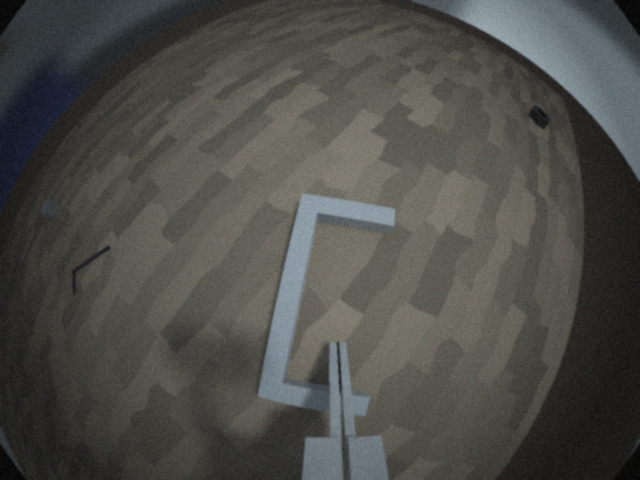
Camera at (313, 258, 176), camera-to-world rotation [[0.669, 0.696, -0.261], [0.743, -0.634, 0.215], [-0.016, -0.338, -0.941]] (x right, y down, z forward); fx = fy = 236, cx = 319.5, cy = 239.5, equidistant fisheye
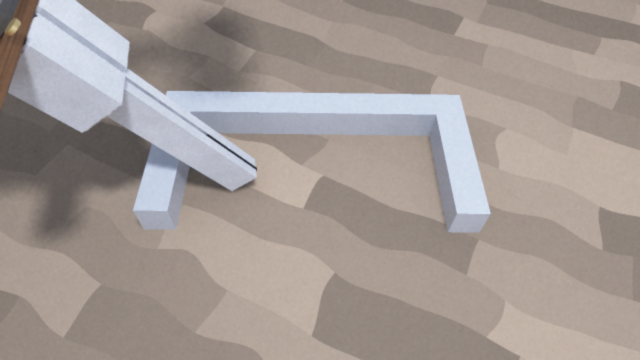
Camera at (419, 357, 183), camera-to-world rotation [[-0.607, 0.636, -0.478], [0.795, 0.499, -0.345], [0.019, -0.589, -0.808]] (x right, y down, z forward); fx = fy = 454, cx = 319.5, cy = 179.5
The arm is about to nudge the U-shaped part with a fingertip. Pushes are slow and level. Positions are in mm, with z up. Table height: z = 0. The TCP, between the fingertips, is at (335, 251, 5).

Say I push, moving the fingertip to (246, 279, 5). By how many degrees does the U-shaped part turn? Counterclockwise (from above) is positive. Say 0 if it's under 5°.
10

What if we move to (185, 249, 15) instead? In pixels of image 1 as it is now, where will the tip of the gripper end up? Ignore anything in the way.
(213, 205)
